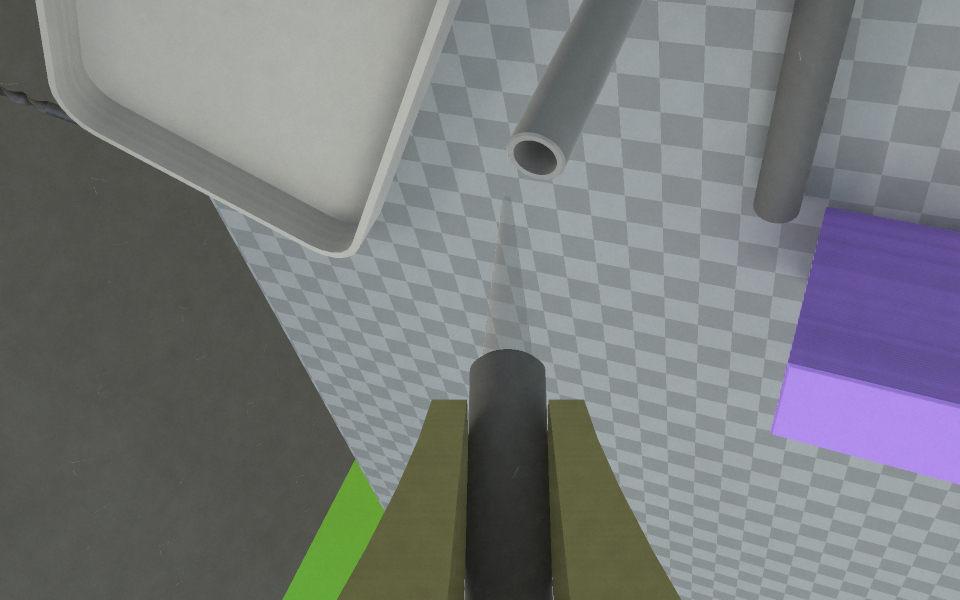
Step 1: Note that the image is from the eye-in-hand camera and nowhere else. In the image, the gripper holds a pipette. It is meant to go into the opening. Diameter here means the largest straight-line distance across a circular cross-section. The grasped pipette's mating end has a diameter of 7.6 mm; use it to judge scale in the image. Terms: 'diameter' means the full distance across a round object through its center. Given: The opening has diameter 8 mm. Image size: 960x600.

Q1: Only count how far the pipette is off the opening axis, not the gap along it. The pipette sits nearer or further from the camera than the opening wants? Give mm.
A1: Nearer, 2.7 mm.
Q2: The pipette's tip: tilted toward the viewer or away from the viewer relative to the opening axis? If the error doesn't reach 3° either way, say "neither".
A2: away
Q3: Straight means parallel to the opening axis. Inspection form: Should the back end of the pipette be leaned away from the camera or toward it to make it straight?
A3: The back end should be leaned 7° away from the camera.
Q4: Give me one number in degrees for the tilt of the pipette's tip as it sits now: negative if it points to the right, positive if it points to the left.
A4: +20°
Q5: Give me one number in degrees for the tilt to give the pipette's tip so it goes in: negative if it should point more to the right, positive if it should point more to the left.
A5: -20°
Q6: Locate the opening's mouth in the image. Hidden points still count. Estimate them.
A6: (535, 157)
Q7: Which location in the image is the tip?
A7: (506, 199)
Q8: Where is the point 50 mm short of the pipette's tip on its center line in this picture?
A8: (508, 485)
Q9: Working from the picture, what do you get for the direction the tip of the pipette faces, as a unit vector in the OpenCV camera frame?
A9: [0.01, -0.82, 0.58]
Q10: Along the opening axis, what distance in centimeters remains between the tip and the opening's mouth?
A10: 1.30 cm
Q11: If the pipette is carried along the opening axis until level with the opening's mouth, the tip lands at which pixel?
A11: (534, 145)
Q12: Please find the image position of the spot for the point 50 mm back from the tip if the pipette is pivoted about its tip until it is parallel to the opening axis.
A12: (373, 462)
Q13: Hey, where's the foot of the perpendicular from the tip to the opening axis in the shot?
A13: (508, 211)
